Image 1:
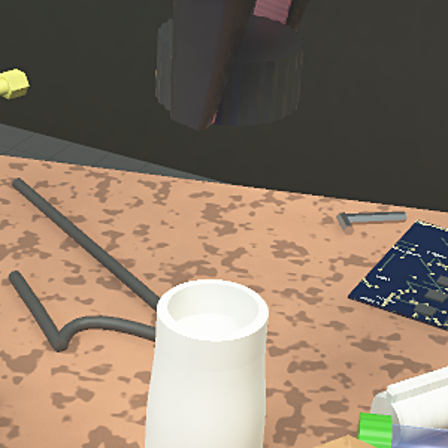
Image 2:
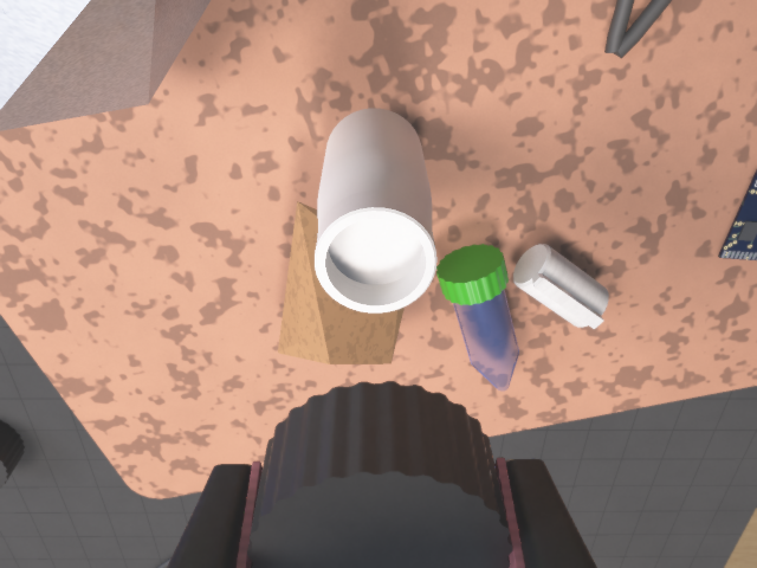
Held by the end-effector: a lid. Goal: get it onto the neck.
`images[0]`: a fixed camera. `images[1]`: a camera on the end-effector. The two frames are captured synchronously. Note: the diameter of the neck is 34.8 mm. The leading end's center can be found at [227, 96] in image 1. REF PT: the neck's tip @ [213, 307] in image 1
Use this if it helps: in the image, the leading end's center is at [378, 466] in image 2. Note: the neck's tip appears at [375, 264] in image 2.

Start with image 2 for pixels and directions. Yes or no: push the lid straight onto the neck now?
Yes. It's lined up and straight, so guide it straight on.
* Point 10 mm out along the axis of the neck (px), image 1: [215, 280]
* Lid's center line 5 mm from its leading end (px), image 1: [228, 80]
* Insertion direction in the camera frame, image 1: [-0.10, 0.90, 0.43]
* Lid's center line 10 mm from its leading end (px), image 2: [379, 513]
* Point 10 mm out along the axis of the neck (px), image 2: [376, 283]
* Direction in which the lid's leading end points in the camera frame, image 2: [-0.01, -0.54, 0.84]
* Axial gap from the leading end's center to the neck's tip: 72.0 mm
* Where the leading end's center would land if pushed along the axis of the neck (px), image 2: [375, 264]
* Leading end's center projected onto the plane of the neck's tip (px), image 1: [213, 307]
